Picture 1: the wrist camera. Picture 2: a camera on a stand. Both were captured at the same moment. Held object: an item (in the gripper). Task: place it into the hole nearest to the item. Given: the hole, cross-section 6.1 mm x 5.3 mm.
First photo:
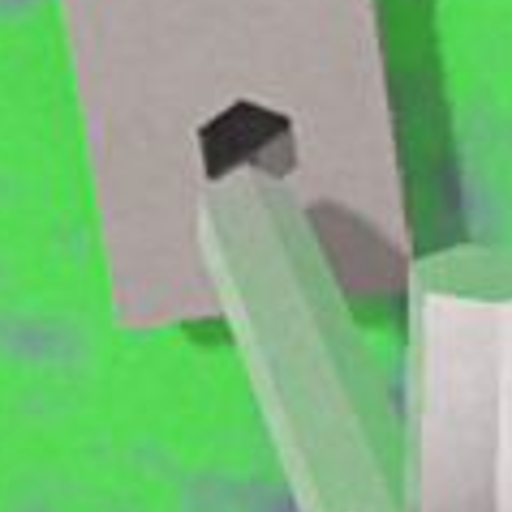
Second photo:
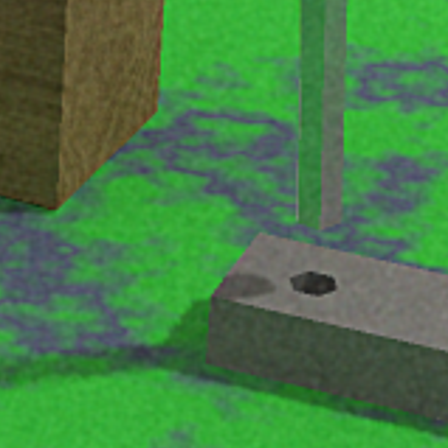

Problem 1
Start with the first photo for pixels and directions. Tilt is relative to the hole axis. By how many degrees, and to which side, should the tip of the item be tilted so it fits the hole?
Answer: 10° to the right
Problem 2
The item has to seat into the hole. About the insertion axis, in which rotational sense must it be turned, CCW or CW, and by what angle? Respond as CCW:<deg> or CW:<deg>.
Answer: CCW:9
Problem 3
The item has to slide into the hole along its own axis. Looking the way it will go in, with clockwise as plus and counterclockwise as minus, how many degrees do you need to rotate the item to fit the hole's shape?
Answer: -9°
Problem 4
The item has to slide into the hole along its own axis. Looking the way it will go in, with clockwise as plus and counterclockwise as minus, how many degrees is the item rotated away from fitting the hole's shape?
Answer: +9°
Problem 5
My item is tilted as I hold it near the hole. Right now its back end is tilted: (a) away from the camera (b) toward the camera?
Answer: b
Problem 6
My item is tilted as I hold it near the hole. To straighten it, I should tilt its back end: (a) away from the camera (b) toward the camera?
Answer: a
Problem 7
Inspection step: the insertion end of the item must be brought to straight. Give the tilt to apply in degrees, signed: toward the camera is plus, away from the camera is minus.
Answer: 2°
